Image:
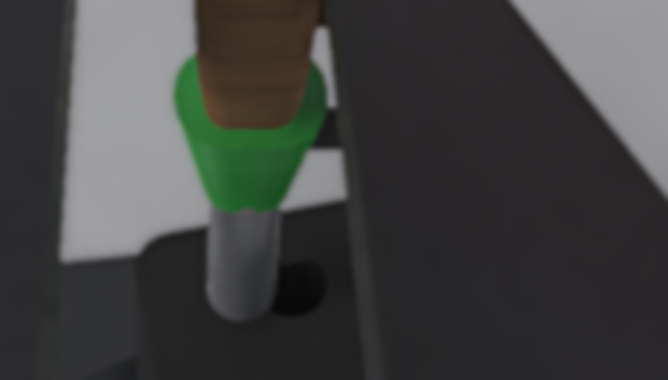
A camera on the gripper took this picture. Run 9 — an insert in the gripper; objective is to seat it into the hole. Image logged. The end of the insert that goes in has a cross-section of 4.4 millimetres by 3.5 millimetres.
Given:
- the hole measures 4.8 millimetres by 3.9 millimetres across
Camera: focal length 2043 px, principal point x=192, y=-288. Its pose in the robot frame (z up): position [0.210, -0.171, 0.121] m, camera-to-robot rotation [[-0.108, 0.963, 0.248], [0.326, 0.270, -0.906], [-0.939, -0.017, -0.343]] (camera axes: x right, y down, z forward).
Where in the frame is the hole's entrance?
x=290, y=283
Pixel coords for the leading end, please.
x=241, y=290
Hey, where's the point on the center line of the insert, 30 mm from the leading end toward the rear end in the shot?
x=252, y=49
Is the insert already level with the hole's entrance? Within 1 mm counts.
yes
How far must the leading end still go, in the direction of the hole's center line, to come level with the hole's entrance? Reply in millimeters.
0 mm
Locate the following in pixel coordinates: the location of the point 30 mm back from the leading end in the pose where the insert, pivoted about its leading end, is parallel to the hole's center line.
x=253, y=31
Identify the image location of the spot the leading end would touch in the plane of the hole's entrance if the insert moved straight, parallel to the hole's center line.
x=241, y=292
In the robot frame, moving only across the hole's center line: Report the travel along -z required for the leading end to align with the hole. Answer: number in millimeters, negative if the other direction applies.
3
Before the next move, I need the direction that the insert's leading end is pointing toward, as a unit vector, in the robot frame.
[0.82, -0.51, -0.27]
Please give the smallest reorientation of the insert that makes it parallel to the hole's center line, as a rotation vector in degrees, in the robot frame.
[0, -1, 2]
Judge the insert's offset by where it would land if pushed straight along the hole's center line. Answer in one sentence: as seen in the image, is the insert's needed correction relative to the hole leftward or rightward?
Its needed correction is rightward.
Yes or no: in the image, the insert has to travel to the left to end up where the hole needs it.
No
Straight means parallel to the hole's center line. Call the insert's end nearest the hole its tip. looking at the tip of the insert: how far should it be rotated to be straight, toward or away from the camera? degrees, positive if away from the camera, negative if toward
-2°
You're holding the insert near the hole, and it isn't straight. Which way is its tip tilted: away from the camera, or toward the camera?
away
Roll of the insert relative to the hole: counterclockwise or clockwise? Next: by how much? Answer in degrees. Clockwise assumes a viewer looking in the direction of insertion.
clockwise, 11°
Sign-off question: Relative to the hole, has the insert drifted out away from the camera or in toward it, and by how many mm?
In toward the camera, 1 mm
